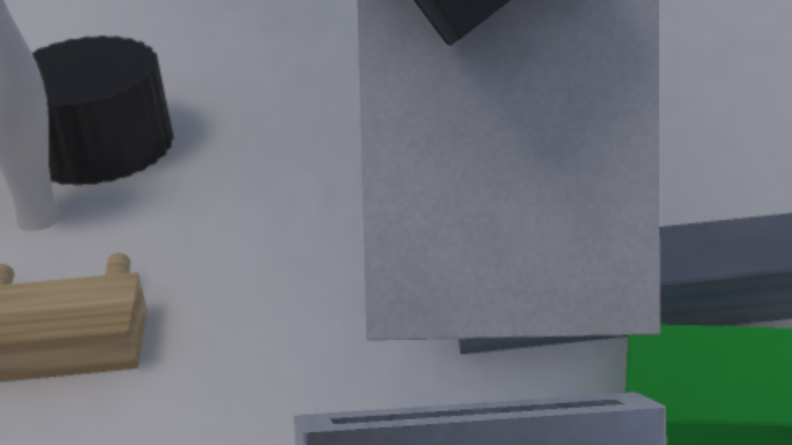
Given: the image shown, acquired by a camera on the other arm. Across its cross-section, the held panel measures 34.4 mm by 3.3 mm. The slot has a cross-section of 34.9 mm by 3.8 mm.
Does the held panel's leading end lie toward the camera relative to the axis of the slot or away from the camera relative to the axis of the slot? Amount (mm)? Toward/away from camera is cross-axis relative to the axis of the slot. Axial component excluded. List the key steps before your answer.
Tip at x=512, y=336, slot at x=479, y=411
Gap along the axis ≈ 8.8 mm
Pushed straight in, it lands at x=515, y=409
Its miss has a component of 1.3 px away from the camera
Scale that way ≈ 1.48 px/mm
Offset = 1.3 / 1.48 = 0.9 mm
Answer: 0.9 mm away

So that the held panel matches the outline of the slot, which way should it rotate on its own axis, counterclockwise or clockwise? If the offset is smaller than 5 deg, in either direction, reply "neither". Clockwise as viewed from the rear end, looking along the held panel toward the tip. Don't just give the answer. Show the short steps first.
Across its tip, its midline runs from x=367, y=339 to x=657, y=333
Matched to the slot, that would run from x=368, y=342 to x=651, y=329
So it's rolled about 11° clockwise
Answer: Counterclockwise

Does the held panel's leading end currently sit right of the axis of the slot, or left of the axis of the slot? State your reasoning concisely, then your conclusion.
Tip at x=512, y=336, slot at x=479, y=411
Gap along the axis ≈ 8.8 mm
Pushed straight in, it lands at x=515, y=409
Its miss has a component of 36.0 px right
Scale that way ≈ 8.44 px/mm
Offset = 36.0 / 8.44 = 4.3 mm
Answer: Right
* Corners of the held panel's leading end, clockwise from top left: x=367, y=337, x=655, y=331, x=659, y=334, x=366, y=340
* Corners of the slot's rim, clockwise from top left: x=329, y=418, x=615, y=399, x=625, y=404, x=333, y=424
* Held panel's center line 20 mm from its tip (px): x=510, y=165
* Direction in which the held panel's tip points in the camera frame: [0.02, 0.99, 0.12]
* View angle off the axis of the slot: 80 deg
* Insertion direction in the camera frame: [0.03, 0.99, 0.12]
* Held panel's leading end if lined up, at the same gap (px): x=476, y=338
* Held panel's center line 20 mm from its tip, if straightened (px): x=508, y=165
